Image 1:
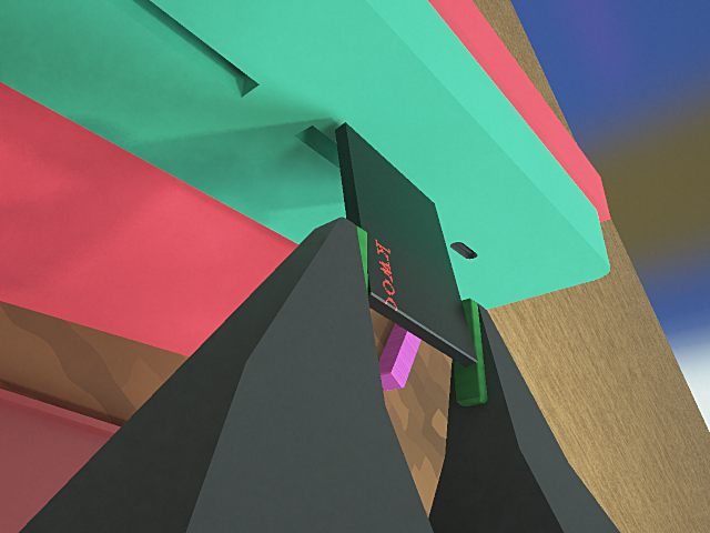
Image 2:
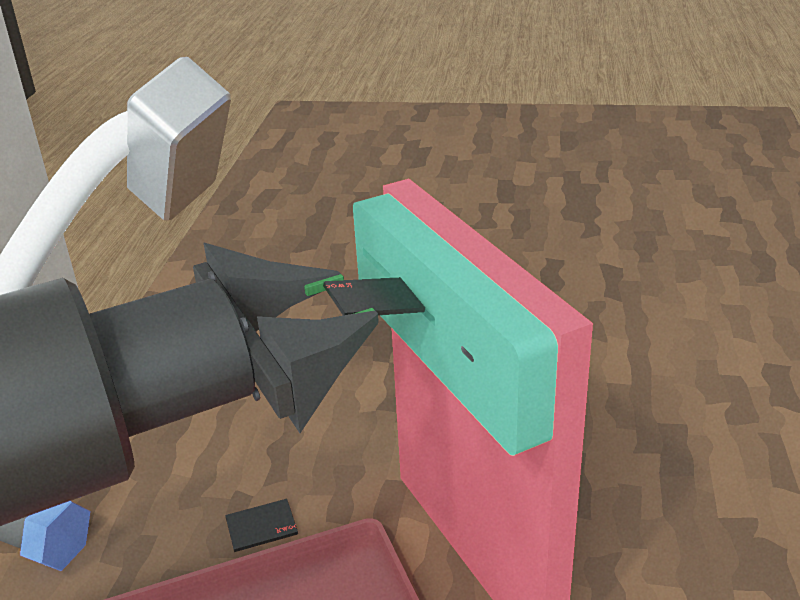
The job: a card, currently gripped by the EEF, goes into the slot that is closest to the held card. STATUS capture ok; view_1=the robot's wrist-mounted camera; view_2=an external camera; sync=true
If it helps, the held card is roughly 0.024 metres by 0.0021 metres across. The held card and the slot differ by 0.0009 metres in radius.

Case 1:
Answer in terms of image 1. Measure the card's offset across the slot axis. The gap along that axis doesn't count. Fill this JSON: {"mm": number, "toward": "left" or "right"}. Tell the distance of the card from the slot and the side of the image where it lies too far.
{"mm": 5.4, "toward": "right"}
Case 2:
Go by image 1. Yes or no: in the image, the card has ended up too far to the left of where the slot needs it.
No
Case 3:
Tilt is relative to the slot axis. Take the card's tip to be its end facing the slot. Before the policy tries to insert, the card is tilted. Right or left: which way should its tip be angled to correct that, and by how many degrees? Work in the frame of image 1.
Right, 6 degrees
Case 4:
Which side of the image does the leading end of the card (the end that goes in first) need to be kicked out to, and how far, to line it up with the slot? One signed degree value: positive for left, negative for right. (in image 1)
-6°
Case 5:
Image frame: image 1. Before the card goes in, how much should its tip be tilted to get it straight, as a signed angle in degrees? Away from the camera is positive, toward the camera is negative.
-12°
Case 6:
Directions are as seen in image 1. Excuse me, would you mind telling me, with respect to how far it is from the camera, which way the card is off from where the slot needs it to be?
Too near the camera
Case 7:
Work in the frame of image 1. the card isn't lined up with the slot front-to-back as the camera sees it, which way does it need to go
back, away from the camera
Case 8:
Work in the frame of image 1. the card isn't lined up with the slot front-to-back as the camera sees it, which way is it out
forward, toward the camera
